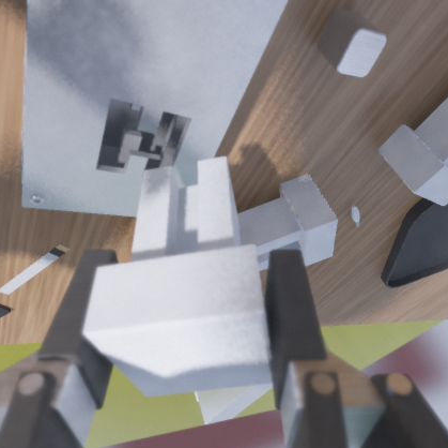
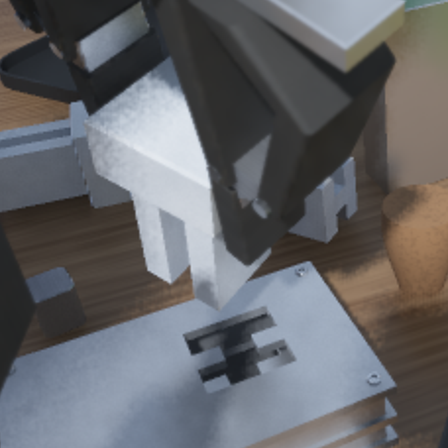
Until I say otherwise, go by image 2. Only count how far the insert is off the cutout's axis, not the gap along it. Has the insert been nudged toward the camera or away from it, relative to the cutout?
Away from it
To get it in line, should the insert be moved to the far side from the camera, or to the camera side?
To the camera side, 14.3 mm.
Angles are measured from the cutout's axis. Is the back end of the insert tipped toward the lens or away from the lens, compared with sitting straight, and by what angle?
Toward the lens, 15.2°
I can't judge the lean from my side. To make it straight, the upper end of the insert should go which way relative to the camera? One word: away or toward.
away
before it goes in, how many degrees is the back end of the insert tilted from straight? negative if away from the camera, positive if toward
+15.2°
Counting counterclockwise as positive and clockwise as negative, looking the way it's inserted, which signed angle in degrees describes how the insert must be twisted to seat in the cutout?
-34.1°
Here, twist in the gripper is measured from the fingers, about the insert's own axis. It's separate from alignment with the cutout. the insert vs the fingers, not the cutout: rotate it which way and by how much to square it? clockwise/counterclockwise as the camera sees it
clockwise, 9.6°
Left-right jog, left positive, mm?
-3.2 mm
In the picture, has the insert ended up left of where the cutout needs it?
Yes
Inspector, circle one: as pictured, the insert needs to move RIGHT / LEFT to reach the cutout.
Right
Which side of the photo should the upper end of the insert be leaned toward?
The left.
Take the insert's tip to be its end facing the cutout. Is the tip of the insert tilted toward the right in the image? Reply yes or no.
no
